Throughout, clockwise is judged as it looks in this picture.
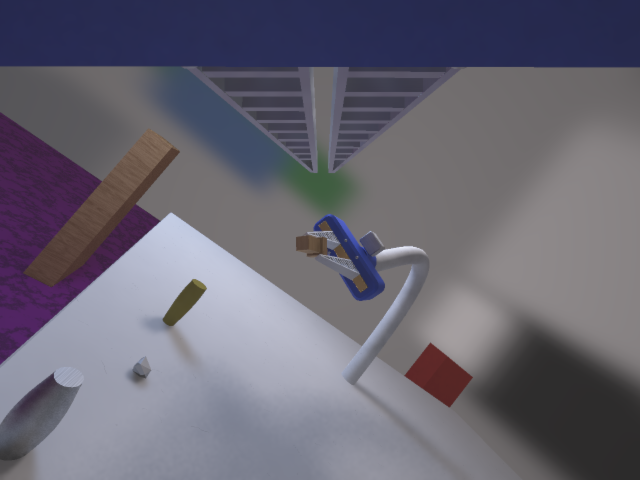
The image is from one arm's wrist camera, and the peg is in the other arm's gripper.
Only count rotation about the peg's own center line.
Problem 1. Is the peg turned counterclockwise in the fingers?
No
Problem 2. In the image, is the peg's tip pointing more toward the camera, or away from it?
Toward
